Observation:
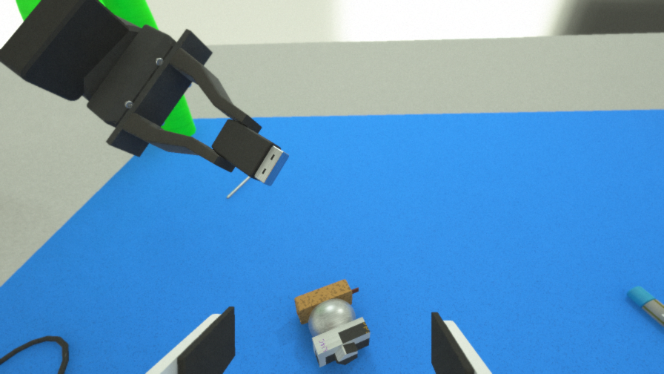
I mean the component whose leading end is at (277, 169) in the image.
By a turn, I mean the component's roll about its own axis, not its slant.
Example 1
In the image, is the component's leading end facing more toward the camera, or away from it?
toward
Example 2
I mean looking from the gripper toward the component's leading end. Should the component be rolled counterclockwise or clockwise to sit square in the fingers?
counterclockwise
